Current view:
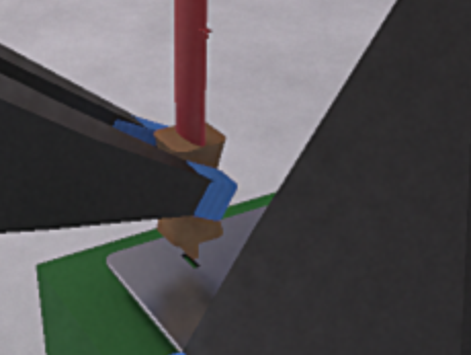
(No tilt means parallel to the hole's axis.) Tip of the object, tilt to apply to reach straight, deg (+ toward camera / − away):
-3°

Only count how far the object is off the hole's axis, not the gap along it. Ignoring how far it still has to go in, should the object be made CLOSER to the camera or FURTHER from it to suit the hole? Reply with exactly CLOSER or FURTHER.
FURTHER

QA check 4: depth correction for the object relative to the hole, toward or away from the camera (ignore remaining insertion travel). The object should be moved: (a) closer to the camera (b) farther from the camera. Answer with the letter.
b
